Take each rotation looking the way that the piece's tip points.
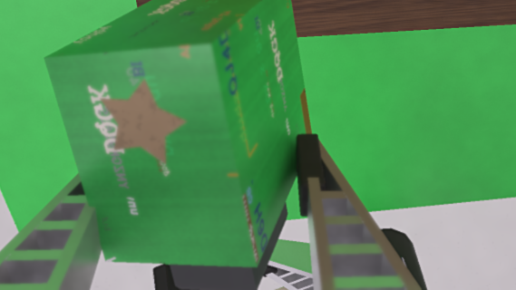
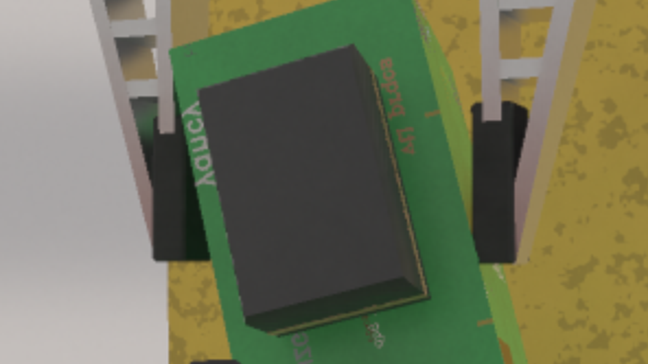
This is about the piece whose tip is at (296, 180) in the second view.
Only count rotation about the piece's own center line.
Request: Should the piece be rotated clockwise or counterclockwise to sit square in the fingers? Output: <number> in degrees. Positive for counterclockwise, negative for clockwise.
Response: 16
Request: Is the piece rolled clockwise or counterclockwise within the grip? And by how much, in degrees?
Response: 16° clockwise
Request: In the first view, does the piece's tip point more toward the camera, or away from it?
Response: away
